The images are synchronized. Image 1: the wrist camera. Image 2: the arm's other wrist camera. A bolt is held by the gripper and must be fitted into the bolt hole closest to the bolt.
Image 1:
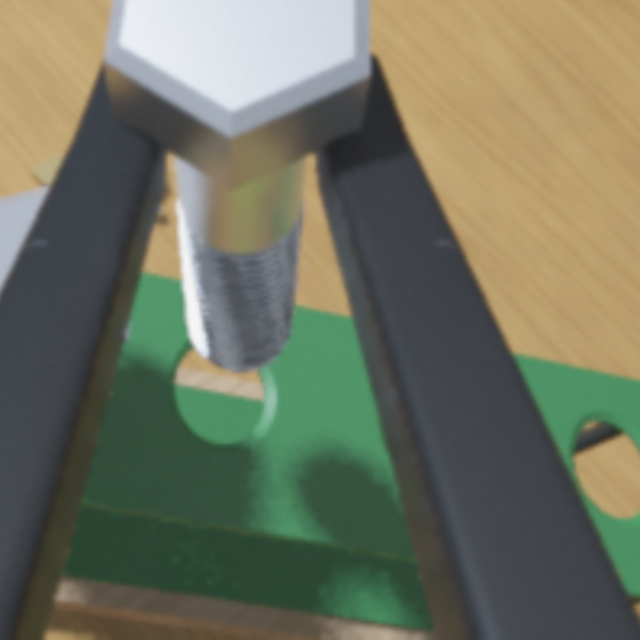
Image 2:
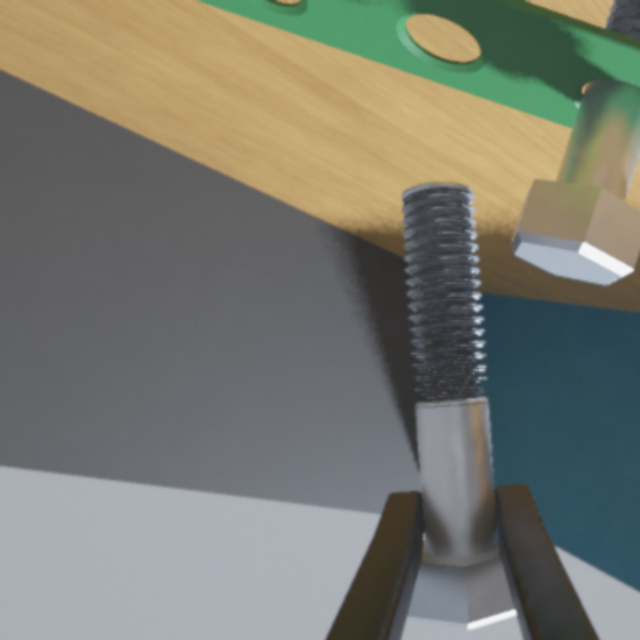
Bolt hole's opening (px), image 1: (222, 390)
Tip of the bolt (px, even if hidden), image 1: (241, 322)
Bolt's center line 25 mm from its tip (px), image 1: (241, 271)
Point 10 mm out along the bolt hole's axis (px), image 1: (240, 376)
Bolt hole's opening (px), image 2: (441, 45)
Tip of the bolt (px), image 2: (437, 192)
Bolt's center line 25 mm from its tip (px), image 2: (443, 286)
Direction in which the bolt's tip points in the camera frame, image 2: [-0.07, -1.00, -0.01]
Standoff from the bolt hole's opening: 37.1 mm
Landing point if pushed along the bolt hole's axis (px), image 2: (479, 59)
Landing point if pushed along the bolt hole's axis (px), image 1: (176, 378)

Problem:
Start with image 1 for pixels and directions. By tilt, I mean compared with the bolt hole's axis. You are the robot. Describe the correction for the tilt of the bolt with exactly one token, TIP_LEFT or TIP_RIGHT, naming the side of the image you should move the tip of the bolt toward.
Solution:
TIP_LEFT

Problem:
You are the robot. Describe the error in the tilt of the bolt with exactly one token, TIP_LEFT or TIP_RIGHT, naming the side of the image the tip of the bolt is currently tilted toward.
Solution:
TIP_RIGHT

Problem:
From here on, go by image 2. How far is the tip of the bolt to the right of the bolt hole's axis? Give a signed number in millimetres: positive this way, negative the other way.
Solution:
10.7

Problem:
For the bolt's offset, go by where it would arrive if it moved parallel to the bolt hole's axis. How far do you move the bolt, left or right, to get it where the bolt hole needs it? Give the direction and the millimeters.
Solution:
10.7 mm left
